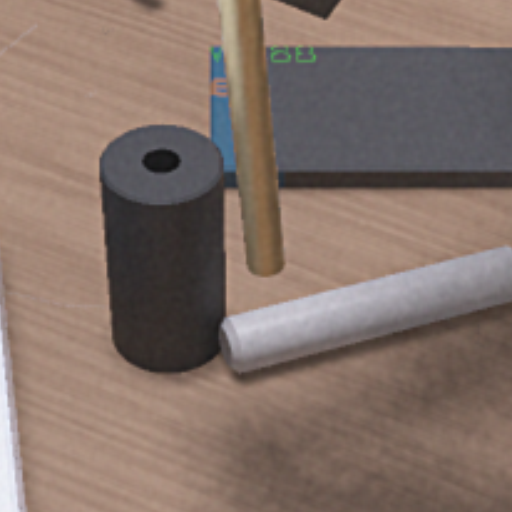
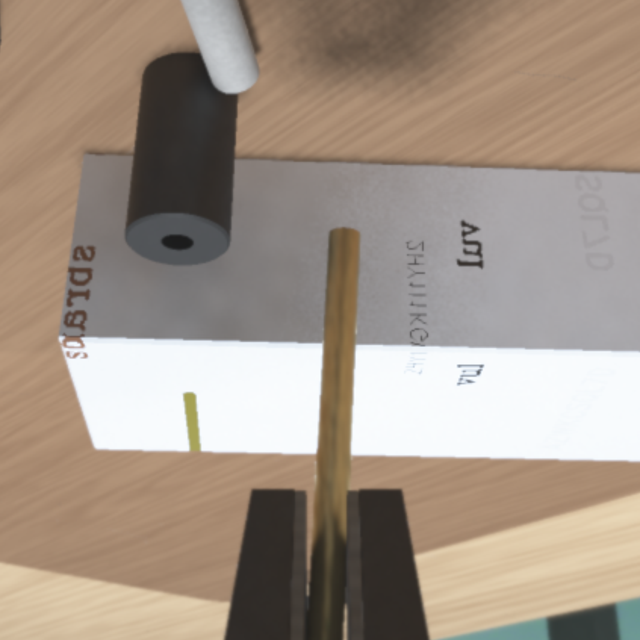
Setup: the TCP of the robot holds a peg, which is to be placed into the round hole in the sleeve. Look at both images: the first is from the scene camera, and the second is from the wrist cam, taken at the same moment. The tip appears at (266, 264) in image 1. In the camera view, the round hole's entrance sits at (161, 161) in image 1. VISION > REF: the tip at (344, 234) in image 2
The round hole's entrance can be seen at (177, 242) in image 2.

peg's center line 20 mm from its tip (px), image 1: (250, 111)
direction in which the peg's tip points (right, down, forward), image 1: [0.04, 0.69, 0.73]
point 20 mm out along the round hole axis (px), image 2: (166, 379)
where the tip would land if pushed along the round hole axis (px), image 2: (344, 215)
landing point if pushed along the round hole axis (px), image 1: (265, 283)
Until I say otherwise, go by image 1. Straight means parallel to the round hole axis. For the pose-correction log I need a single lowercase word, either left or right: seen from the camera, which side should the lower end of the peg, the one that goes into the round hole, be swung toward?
left
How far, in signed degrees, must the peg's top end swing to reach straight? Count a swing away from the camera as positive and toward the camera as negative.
-2°
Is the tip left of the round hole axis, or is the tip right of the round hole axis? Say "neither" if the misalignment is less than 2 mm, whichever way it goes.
right
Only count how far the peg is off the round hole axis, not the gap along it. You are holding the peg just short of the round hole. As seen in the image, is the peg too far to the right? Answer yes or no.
Yes
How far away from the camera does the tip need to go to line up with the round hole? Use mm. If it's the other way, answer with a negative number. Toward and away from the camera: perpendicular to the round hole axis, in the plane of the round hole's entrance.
+21.1
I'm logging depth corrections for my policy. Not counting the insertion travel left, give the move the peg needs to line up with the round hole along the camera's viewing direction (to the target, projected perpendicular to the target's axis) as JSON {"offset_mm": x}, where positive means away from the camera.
{"offset_mm": 21.1}
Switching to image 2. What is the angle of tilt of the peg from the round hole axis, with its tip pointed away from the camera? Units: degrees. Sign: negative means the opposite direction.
-4
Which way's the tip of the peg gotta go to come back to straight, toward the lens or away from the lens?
Away
